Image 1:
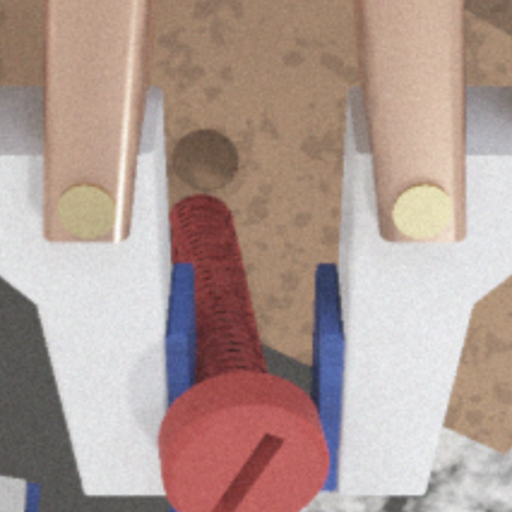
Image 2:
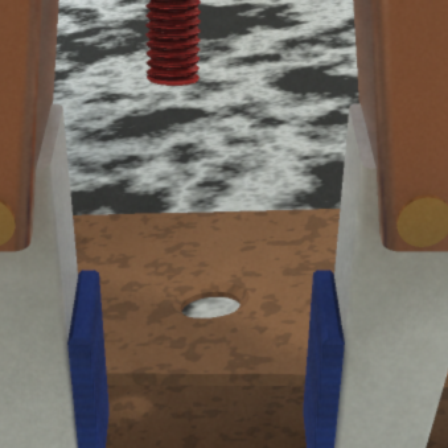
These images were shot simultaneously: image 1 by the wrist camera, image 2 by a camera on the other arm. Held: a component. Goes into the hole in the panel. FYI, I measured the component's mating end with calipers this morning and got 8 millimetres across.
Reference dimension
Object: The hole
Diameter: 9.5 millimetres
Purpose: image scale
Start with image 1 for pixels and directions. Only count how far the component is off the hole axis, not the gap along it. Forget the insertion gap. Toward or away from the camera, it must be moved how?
Away from the camera
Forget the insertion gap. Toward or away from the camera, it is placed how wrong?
Too much toward the camera
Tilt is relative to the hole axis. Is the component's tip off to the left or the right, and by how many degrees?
The left, 7°
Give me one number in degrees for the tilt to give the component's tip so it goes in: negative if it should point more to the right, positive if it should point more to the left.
-7°
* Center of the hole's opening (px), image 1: (205, 163)
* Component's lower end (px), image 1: (199, 222)
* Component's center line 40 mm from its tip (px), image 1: (240, 442)
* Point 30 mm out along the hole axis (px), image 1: (197, 278)
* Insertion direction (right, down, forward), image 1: [0.00, -0.67, 0.74]
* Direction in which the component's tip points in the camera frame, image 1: [-0.13, -0.67, 0.73]
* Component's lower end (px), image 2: (172, 79)
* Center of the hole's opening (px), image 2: (209, 299)
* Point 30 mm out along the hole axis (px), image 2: (189, 109)
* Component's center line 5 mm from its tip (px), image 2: (173, 44)
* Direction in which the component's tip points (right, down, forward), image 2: [-0.02, 0.84, 0.54]
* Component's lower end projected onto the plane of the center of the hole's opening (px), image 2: (195, 277)
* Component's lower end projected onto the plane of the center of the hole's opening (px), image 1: (207, 103)
